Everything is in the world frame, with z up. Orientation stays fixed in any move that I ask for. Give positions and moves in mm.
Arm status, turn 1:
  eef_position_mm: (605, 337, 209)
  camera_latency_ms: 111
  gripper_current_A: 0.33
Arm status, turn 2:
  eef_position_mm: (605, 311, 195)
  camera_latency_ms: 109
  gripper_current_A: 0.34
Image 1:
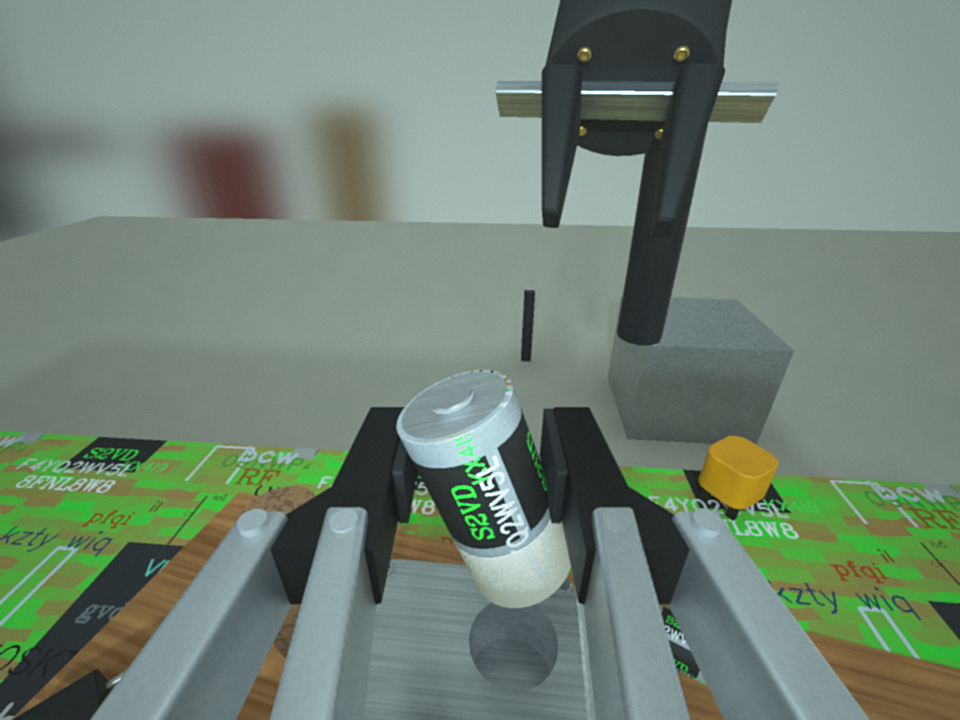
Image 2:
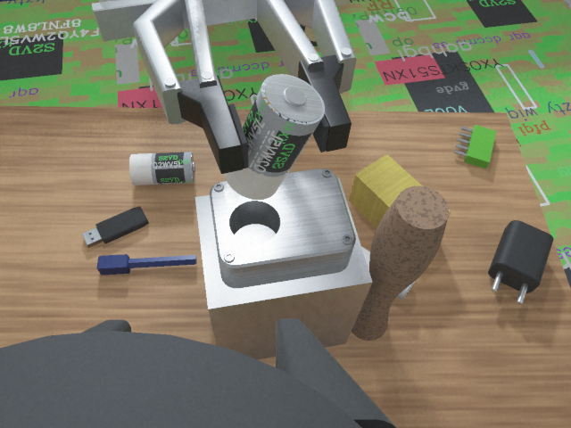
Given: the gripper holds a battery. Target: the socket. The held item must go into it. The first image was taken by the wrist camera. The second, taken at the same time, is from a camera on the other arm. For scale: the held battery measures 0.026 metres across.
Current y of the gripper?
311 mm

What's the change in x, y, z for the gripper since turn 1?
(0, -26, -14)
